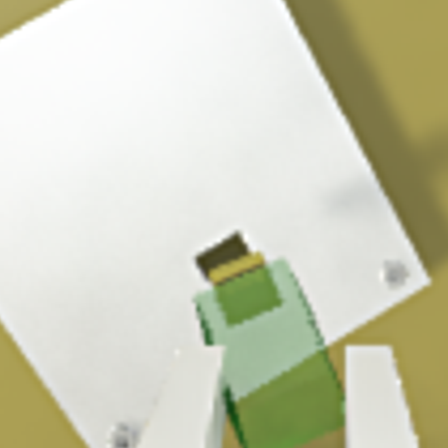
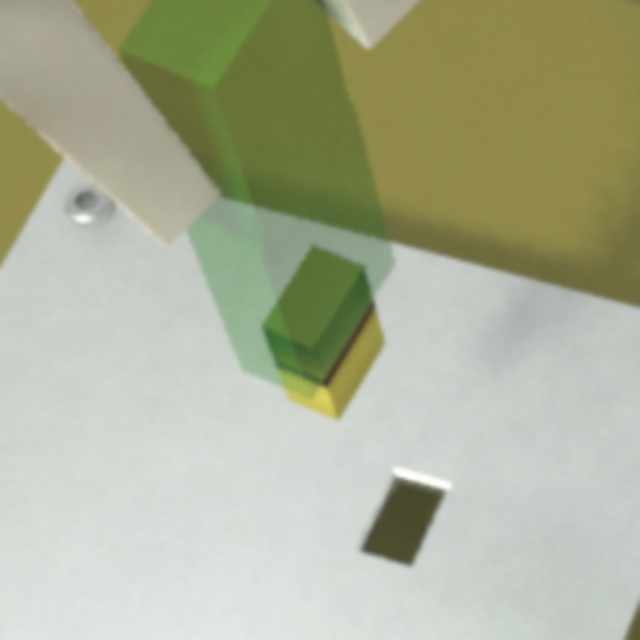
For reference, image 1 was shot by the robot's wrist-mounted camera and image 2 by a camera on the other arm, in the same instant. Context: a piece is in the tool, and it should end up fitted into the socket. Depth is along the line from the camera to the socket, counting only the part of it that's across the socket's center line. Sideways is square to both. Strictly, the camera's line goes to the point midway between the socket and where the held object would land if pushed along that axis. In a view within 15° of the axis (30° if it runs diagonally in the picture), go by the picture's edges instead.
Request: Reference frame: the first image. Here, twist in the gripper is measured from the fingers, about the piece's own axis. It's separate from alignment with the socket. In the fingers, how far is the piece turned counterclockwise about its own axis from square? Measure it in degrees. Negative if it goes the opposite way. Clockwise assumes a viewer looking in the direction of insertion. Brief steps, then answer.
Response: Across its tip, its midline runs from (215, 283) to (264, 262)
Square in the fingers, that would run from (213, 275) to (266, 271)
So it's rolled about 20° counterclockwise
Answer: 20
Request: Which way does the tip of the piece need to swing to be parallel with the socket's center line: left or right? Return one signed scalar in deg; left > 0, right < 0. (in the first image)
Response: 5
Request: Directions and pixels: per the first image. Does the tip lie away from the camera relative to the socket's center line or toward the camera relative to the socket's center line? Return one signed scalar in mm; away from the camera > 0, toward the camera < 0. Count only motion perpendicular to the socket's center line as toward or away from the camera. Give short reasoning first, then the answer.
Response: The first image: tip at (240, 273), socket at (224, 257)
The second image: tip at (338, 374), socket at (403, 517)
Let g be the gap along the axis, d the offset away from the first image's camera, and s the offset to the right in the first image
s ≈ 0.9 mm
In the first image it looks 3.3 mm out along the axis: 0.31 g + 0.95 d - 0.01 s = 3.3
In the second image it looks 13.3 mm out along the axis: 0.56 g - 0.47 d + 0.68 s = 13.3
Solving: g = 20.1 mm, d = -3.1 mm
Answer: -3.1
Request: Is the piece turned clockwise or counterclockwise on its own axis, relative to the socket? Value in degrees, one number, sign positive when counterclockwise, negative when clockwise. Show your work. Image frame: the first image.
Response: Across its tip, its midline runs from (215, 283) to (264, 262)
Matched to the socket, that would run from (216, 286) to (263, 260)
So it's rolled about 7° clockwise
Answer: -7
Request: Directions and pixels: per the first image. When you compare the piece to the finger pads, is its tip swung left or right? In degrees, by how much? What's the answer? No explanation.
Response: Left, 12°
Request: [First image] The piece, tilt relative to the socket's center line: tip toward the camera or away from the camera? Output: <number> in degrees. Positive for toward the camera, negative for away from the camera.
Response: 2
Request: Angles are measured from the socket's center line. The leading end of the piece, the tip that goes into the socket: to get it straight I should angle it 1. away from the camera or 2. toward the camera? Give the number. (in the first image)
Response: 1
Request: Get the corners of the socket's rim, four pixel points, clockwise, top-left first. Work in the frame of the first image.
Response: (194, 258), (239, 231), (254, 256), (209, 283)
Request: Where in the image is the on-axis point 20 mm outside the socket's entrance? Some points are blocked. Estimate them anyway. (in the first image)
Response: (244, 291)
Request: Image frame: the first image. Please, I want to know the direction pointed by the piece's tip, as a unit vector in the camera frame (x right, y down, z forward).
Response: [-0.20, -0.31, 0.93]
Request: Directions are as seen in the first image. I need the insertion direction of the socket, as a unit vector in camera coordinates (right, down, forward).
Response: [-0.25, -0.24, 0.94]
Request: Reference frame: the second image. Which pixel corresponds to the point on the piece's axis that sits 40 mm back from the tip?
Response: (239, 71)
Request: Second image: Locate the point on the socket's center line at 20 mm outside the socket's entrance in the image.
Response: (366, 390)
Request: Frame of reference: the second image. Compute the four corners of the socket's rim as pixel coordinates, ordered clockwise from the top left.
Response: (395, 472), (446, 486), (410, 563), (359, 548)
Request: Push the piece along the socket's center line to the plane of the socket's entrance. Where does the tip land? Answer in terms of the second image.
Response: (377, 502)
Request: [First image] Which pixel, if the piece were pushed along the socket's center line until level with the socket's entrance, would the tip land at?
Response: (220, 241)
